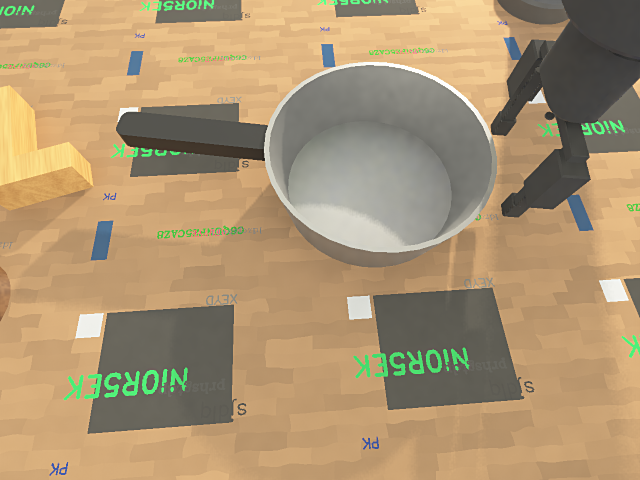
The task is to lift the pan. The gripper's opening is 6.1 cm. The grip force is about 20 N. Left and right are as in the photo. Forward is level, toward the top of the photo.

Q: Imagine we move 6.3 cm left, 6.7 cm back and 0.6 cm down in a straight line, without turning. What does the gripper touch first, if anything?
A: The pan
